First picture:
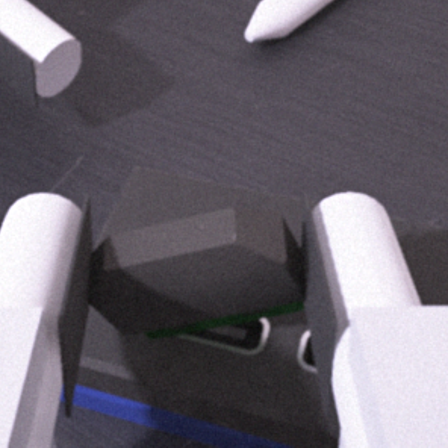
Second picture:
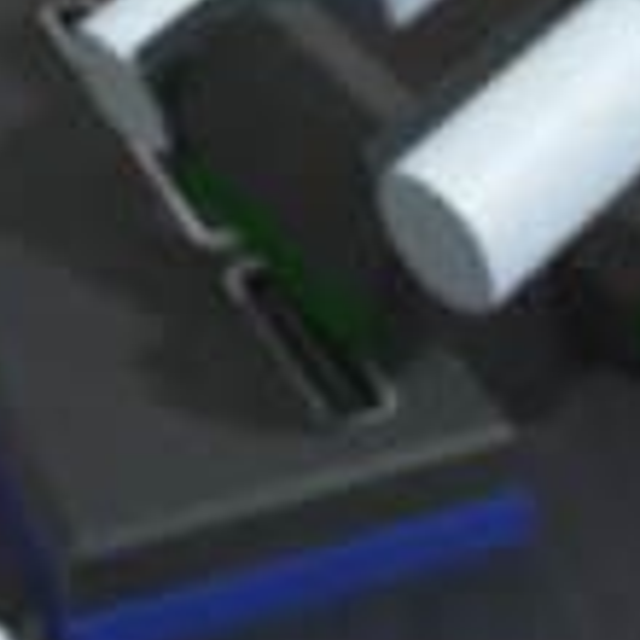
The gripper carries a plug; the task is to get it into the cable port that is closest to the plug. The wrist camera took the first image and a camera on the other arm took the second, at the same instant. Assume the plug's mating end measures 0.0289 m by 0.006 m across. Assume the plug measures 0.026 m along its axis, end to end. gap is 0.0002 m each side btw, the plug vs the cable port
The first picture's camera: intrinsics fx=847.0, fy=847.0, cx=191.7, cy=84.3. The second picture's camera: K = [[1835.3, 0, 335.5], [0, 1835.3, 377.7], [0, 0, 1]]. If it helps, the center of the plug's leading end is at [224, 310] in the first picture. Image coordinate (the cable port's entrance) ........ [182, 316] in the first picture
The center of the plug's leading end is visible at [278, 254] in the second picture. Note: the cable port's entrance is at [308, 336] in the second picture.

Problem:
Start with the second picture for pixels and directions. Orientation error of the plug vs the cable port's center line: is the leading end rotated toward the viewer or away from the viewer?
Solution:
Away

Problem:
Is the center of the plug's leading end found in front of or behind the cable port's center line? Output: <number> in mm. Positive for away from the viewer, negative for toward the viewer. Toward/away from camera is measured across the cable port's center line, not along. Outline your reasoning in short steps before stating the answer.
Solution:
The second picture: leading end at [278, 254], cable port at [308, 336]
The first picture: leading end at [224, 310], cable port at [182, 316]
Let g be the gap along the axis, d the offset away from the second picture's camera, and s the offset to the right in the second picture
s ≈ -3.0 mm
In the second picture it looks 8.8 mm out along the axis: 0.82 g + 0.58 d + 0.01 s = 8.8
In the first picture it looks -0.1 mm out along the axis: 0.55 g - 0.62 d - 0.55 s = -0.1
Solving: g = 5.4 mm, d = 7.6 mm
=> 7.6

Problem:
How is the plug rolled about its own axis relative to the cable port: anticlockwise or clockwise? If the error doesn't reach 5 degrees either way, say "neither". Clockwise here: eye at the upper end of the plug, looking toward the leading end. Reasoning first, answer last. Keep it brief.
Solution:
Across its leading end, its midline runs from [197, 172] to [364, 342]
Matched to the cable port, that would run from [233, 167] to [327, 350]
So it's rolled about 19° anticlockwise
=> Anticlockwise
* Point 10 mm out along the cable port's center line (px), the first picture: [177, 283]
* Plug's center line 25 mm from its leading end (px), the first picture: [169, 241]
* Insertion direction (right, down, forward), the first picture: [0.08, 0.75, 0.66]
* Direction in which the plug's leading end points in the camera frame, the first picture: [0.36, 0.60, 0.71]
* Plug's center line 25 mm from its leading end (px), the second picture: [346, 66]
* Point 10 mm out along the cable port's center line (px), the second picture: [307, 256]
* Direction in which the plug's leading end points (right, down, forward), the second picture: [-0.29, 0.69, 0.66]
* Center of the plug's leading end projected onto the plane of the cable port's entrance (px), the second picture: [279, 297]
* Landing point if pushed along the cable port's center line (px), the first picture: [226, 327]
